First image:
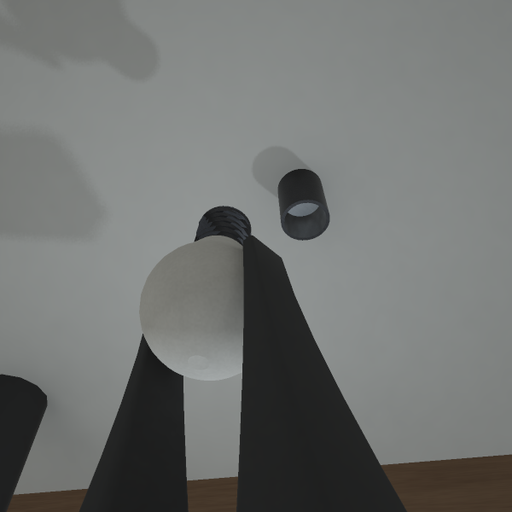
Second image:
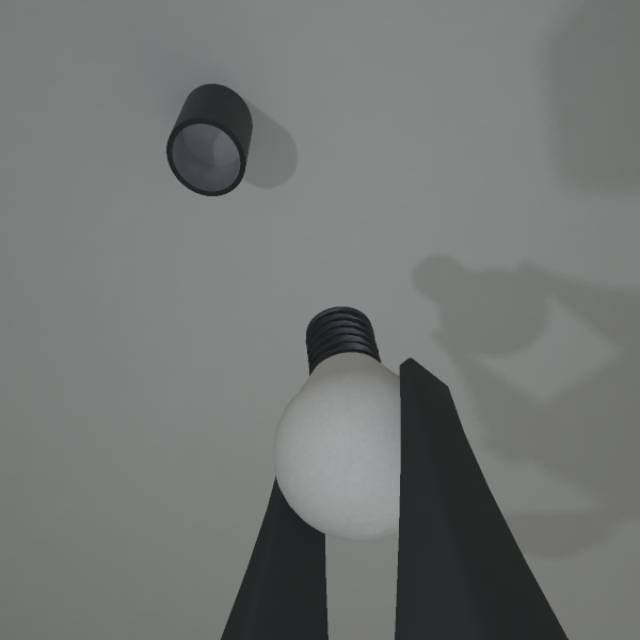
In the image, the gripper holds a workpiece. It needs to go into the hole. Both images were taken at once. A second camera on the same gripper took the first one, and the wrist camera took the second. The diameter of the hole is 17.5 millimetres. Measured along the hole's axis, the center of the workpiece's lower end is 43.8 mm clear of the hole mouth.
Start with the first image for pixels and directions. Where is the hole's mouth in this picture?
(305, 220)
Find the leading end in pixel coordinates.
(225, 227)
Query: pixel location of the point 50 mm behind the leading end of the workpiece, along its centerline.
(201, 346)
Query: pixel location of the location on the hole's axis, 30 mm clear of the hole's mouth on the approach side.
(313, 265)
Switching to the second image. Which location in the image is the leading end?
(339, 332)
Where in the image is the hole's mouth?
(206, 159)
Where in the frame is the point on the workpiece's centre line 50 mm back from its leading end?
(368, 505)
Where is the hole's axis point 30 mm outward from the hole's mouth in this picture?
(190, 213)
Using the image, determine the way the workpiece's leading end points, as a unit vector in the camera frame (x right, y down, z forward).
[-0.13, -0.74, 0.66]
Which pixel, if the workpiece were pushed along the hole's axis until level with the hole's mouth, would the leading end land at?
(333, 241)
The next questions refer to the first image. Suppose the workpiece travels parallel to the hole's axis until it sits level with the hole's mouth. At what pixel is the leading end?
(229, 164)
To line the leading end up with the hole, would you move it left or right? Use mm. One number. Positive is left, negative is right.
-28.6
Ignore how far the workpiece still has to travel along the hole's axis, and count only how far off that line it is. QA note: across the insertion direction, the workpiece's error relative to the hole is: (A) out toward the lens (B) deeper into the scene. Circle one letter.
A
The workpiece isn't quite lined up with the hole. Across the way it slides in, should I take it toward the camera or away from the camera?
away
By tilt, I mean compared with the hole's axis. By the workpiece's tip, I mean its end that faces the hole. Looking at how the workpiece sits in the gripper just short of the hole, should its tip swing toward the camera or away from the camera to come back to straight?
Its tip should swing 2.1° toward the camera.
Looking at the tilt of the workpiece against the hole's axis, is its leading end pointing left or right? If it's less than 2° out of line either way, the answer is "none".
Right
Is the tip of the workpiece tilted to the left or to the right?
The tip is tilted to the right.
